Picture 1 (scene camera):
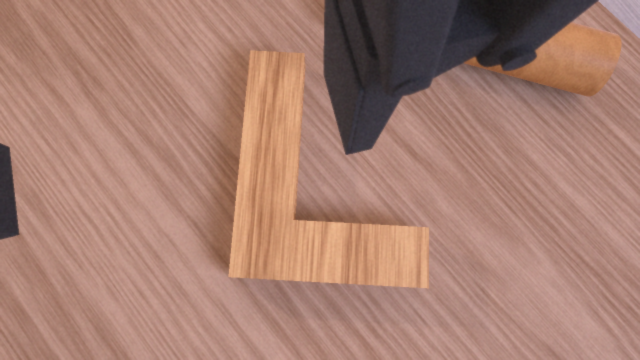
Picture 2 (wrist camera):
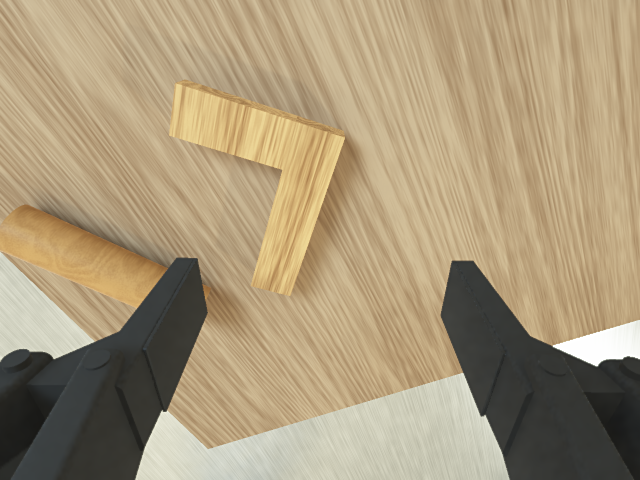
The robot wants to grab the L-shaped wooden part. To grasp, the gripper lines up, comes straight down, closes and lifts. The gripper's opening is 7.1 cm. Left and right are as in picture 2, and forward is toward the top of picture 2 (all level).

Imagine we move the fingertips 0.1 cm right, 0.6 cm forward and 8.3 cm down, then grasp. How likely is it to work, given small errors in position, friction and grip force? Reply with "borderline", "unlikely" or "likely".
borderline

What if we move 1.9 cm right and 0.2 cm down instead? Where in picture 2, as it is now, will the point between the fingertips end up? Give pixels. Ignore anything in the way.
(386, 284)

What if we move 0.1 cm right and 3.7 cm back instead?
(325, 375)
